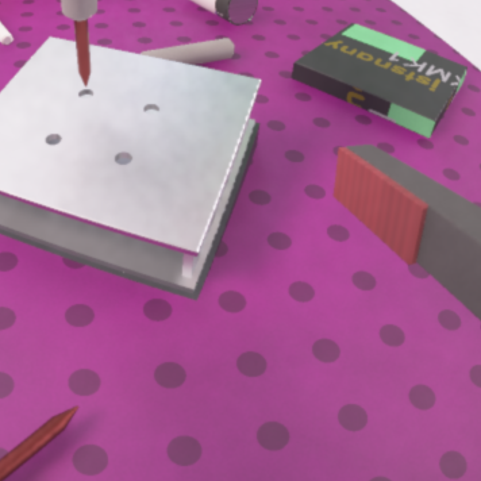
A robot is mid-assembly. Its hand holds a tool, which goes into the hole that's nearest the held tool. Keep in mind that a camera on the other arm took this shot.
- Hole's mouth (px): (85, 93)
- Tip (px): (86, 86)
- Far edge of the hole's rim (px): (85, 88)
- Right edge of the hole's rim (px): (93, 92)
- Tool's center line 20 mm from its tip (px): (82, 39)
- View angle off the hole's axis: 51°
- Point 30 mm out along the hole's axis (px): (77, 24)
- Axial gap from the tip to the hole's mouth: 8 mm
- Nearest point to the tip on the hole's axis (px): (83, 76)
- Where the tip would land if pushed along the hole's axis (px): (88, 104)

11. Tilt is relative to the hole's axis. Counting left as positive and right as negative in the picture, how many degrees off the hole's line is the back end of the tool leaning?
-2°

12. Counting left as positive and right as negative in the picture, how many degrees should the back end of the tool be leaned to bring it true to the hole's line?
2°

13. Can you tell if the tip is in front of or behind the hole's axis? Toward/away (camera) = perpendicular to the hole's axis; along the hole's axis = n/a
In front

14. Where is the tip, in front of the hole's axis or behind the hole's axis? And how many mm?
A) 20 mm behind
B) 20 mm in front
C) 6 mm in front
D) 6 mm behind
C
